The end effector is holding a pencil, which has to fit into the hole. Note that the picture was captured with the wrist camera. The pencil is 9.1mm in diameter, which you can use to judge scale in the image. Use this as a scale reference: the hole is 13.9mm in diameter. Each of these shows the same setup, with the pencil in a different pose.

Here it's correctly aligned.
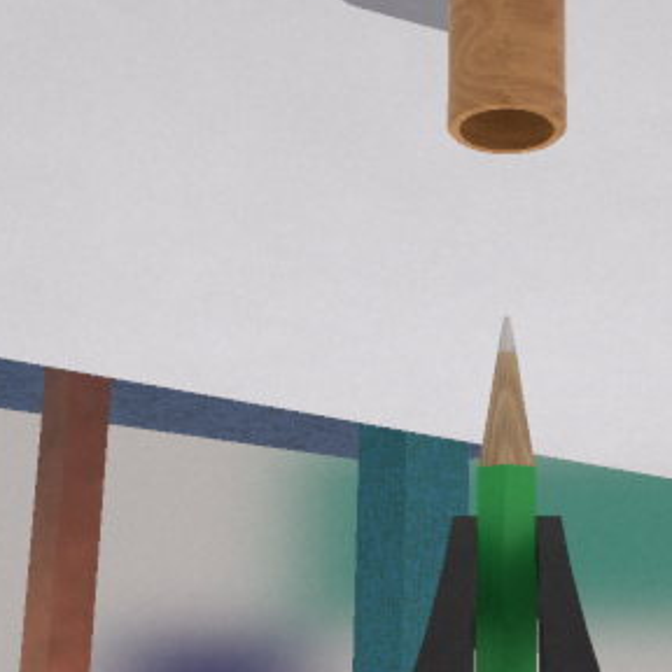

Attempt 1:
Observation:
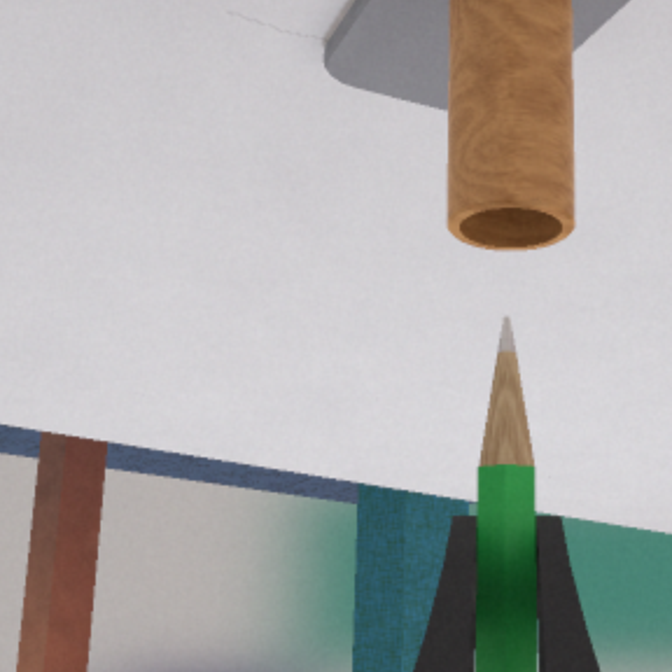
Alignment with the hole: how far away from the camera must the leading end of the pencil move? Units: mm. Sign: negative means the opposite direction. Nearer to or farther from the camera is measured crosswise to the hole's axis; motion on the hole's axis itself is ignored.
-9
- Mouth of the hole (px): (511, 228)
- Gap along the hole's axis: 10 mm

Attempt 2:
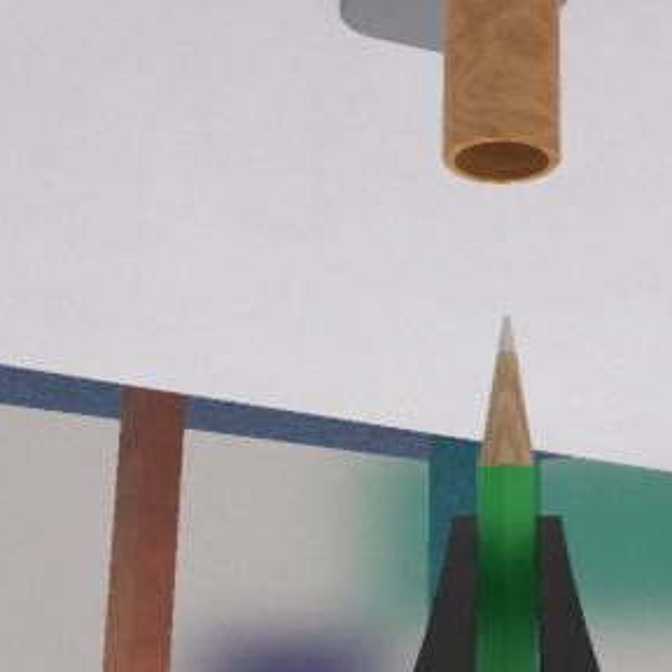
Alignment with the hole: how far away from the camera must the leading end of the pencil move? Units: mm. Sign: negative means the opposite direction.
1
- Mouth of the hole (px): (501, 161)
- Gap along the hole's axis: 24 mm

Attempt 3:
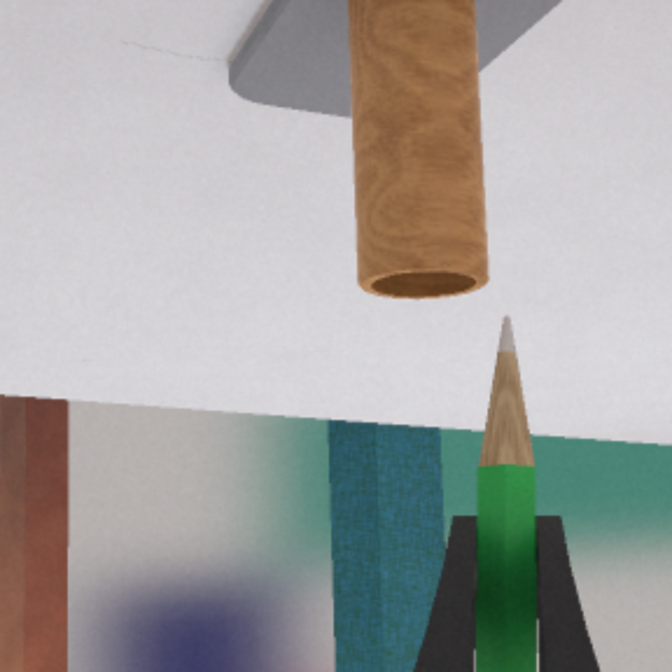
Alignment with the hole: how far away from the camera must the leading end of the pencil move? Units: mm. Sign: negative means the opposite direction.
-9
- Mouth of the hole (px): (423, 284)
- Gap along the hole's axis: 3 mm

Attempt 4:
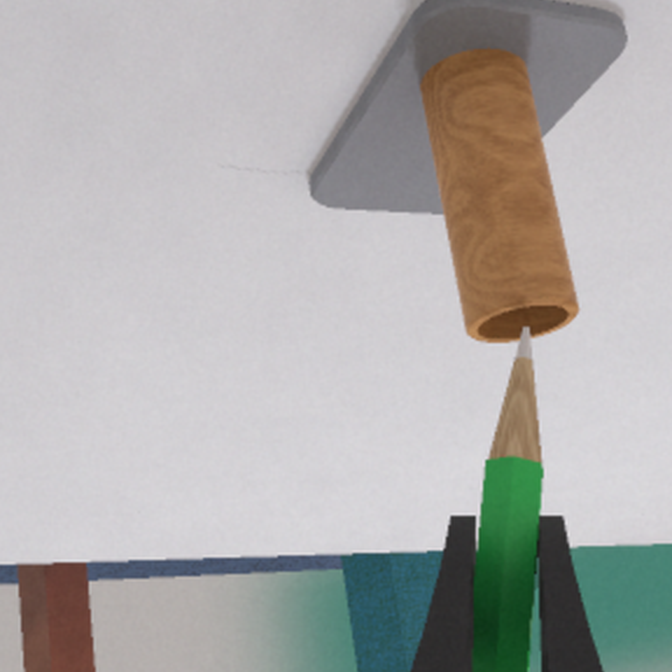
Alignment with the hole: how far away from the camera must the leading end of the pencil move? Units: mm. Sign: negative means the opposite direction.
4
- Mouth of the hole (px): (523, 323)
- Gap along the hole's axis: 2 mm

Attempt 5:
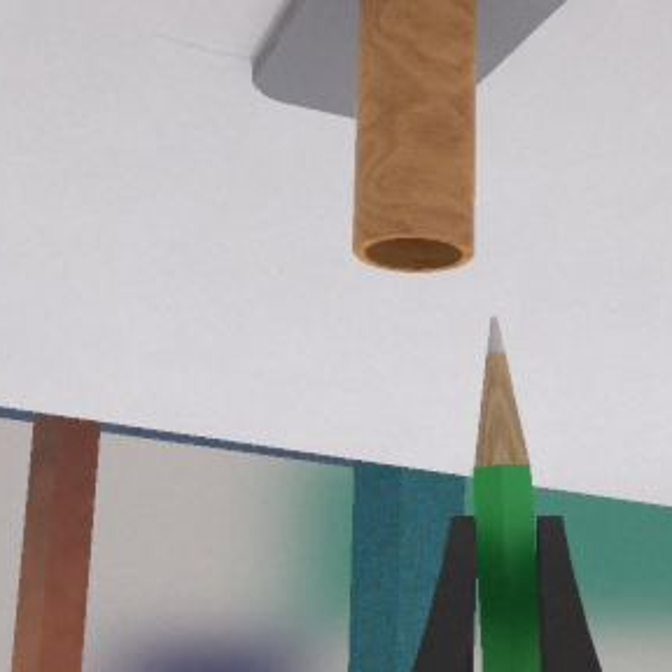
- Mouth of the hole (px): (413, 254)
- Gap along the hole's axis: 9 mm

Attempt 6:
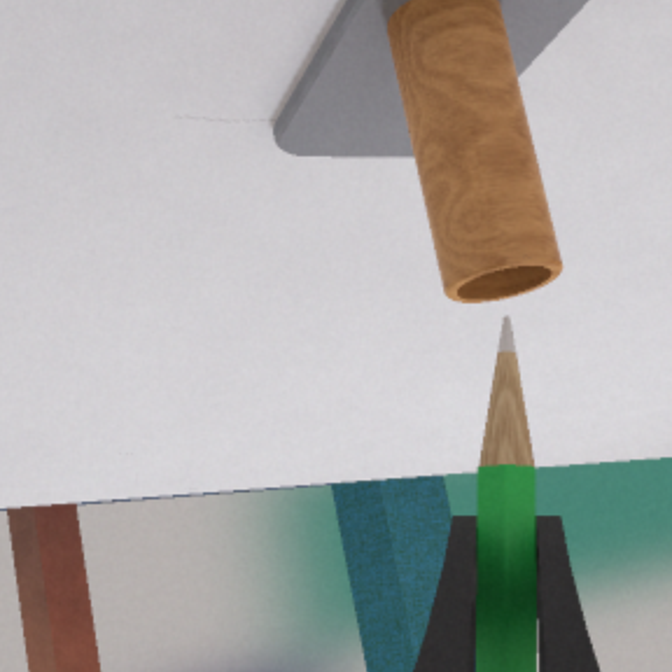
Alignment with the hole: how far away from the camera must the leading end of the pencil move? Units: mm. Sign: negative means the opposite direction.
2
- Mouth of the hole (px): (504, 283)
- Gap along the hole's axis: 5 mm
